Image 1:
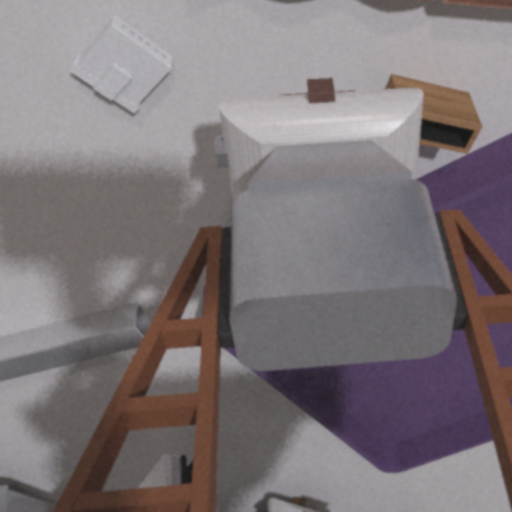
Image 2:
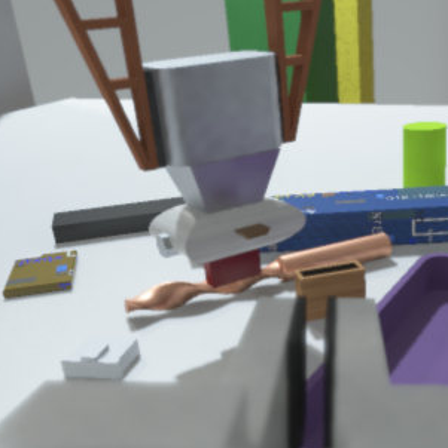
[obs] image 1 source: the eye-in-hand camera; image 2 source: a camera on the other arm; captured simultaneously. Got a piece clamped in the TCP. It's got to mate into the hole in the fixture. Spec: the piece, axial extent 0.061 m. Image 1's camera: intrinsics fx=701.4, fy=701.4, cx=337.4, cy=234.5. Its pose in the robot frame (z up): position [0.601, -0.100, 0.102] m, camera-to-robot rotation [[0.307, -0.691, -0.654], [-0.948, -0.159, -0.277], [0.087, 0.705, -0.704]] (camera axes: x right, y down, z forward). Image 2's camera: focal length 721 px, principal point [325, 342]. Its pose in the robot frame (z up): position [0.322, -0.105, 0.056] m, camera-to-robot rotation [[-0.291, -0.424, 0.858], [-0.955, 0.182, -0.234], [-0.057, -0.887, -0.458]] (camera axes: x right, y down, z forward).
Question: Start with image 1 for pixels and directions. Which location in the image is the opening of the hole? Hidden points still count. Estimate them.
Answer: [435, 131]
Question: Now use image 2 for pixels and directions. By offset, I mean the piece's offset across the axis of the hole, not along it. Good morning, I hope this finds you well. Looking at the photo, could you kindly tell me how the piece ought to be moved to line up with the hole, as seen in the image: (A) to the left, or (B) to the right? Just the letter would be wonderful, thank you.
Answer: B
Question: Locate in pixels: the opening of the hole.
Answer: [329, 269]
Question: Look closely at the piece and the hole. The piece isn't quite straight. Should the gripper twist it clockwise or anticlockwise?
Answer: clockwise
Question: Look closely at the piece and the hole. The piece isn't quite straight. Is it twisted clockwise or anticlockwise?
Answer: anticlockwise
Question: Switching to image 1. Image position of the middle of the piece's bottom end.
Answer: [317, 100]
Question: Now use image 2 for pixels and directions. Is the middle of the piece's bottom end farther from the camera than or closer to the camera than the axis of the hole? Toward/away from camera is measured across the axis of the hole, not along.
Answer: closer
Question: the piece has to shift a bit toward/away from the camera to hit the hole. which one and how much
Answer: away, 4 mm
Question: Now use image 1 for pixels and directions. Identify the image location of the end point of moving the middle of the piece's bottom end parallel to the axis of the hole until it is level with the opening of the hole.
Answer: [317, 97]
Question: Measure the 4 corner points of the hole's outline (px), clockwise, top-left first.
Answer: [403, 114], [475, 130], [464, 148], [394, 133]
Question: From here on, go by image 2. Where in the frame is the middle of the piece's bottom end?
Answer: [234, 279]
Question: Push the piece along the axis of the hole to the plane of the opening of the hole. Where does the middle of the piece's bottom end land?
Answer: [234, 282]
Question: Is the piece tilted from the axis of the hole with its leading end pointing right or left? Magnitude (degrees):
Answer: 0°
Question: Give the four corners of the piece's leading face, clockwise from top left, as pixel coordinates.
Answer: [207, 284], [253, 270], [260, 274], [214, 288]
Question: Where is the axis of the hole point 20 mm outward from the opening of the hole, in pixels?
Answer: [325, 205]
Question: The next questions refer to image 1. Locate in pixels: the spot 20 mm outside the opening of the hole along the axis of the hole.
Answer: [452, 189]
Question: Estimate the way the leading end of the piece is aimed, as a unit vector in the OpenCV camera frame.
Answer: [-0.09, -0.71, 0.70]
